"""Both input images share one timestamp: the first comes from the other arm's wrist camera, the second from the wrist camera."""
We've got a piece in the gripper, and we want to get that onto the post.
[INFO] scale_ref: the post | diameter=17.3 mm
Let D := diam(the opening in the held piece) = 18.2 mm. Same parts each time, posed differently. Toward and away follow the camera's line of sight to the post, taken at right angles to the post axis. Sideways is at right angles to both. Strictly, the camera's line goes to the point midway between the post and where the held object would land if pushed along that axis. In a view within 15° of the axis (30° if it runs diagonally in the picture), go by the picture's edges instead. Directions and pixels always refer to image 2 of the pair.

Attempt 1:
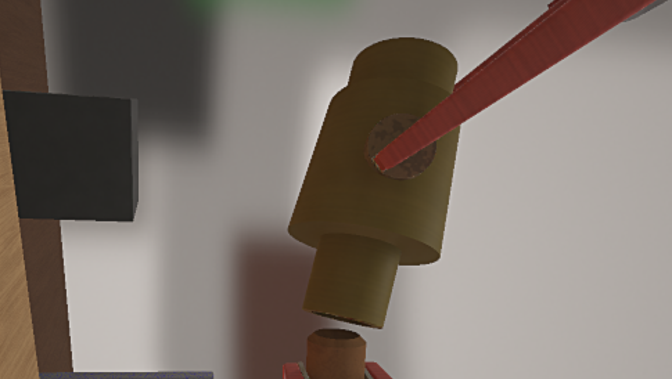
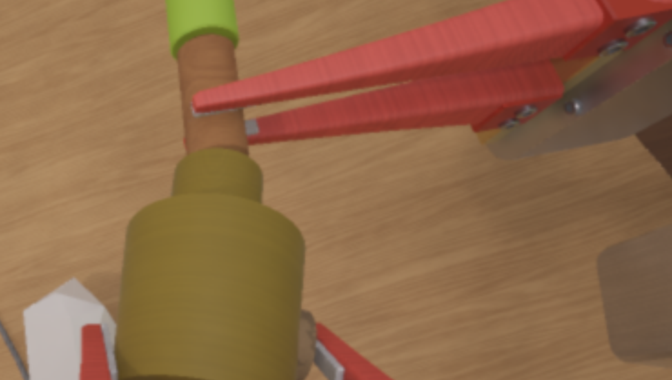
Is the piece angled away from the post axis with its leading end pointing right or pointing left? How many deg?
right, 9°

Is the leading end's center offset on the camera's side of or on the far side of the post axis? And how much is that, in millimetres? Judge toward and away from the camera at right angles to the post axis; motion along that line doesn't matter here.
camera's side, 2 mm

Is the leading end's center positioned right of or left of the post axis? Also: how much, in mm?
left, 1 mm

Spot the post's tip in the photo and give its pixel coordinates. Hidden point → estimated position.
(218, 164)

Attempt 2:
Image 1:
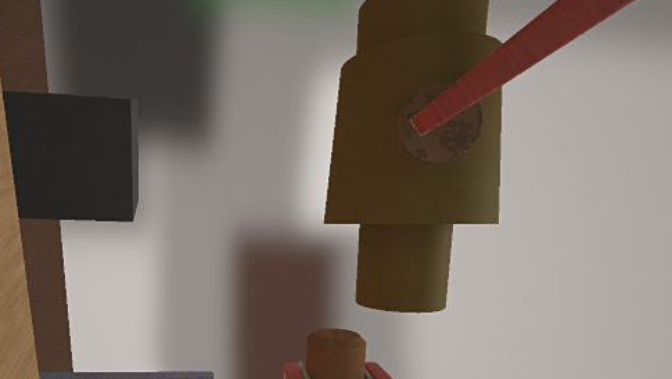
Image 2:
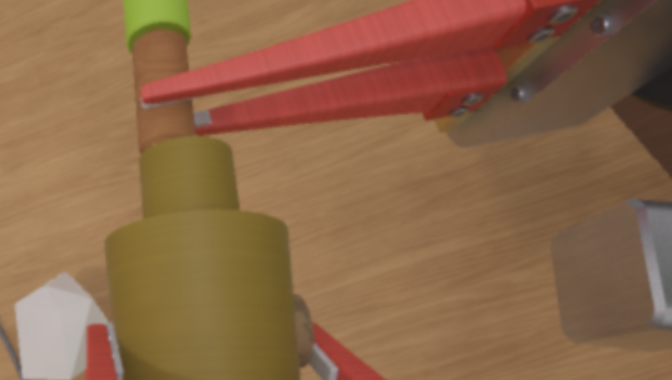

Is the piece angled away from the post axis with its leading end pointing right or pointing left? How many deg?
0°

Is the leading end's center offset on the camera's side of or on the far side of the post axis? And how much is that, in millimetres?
camera's side, 17 mm

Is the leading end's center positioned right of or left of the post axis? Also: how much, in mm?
right, 4 mm

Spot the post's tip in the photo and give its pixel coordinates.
(168, 153)

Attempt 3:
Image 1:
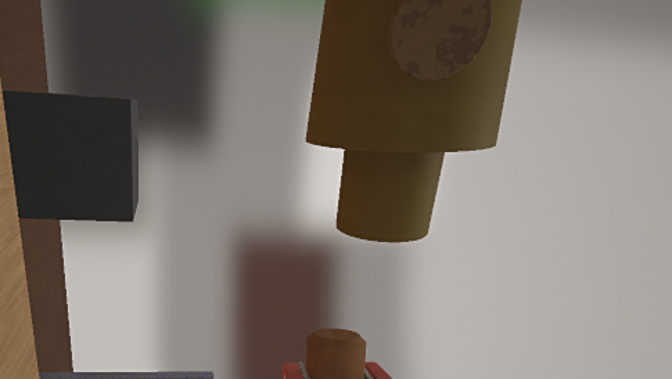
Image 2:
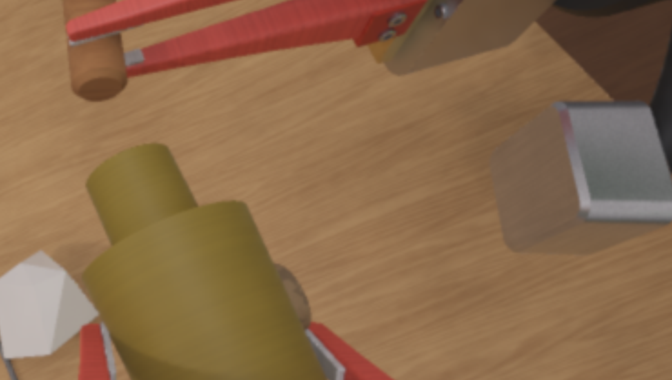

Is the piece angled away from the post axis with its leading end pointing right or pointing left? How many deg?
left, 16°

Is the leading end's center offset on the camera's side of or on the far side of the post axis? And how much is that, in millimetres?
camera's side, 9 mm

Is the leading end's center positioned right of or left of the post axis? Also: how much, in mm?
right, 5 mm

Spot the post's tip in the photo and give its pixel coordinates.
(100, 89)

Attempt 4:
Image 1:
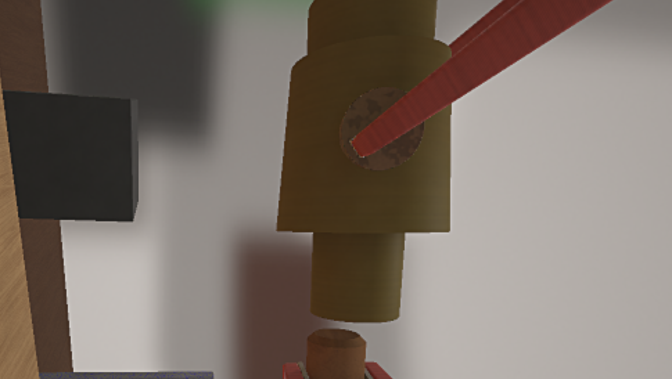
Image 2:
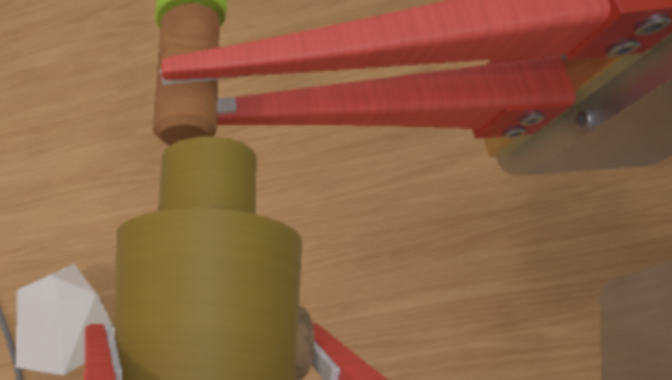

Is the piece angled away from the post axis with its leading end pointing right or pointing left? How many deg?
0°

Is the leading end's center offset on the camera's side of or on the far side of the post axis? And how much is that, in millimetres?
camera's side, 2 mm

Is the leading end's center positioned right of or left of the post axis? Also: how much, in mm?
right, 7 mm

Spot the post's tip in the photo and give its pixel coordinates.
(183, 136)

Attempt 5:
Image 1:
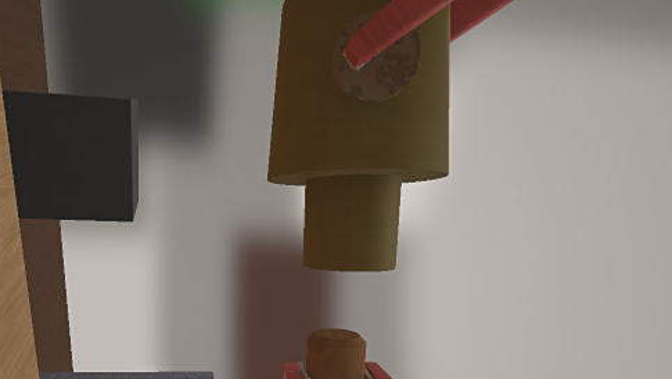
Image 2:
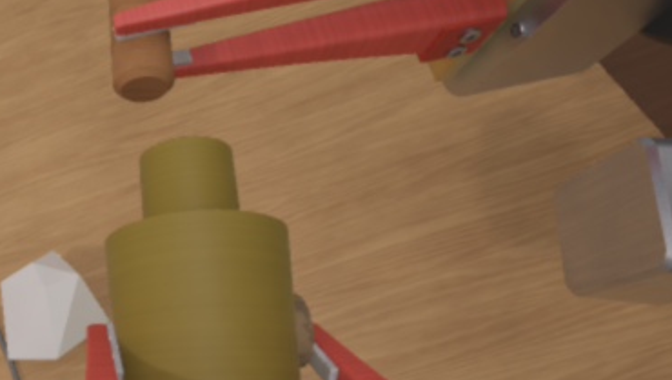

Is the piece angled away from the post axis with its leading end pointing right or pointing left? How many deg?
0°

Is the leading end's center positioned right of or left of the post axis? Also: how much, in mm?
right, 9 mm

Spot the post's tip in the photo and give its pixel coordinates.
(144, 90)

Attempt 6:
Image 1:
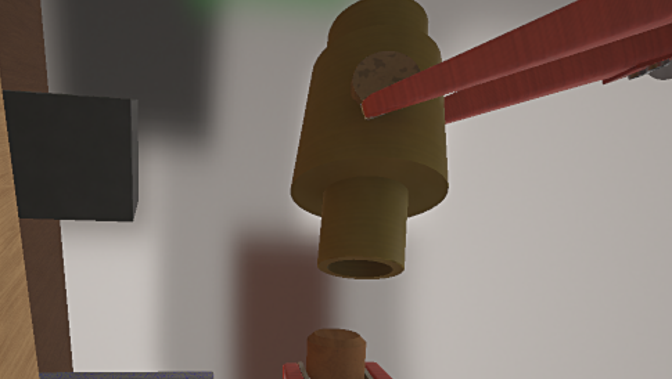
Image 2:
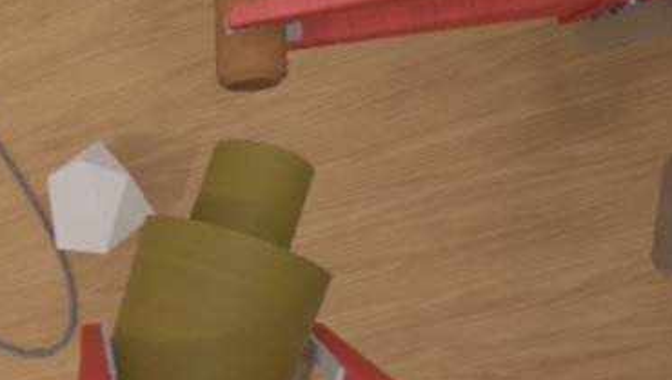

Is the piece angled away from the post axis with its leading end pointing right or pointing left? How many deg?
right, 19°

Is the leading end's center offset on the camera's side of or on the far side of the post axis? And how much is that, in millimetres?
camera's side, 5 mm

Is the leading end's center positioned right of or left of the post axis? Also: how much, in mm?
right, 2 mm

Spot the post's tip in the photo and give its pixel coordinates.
(251, 85)
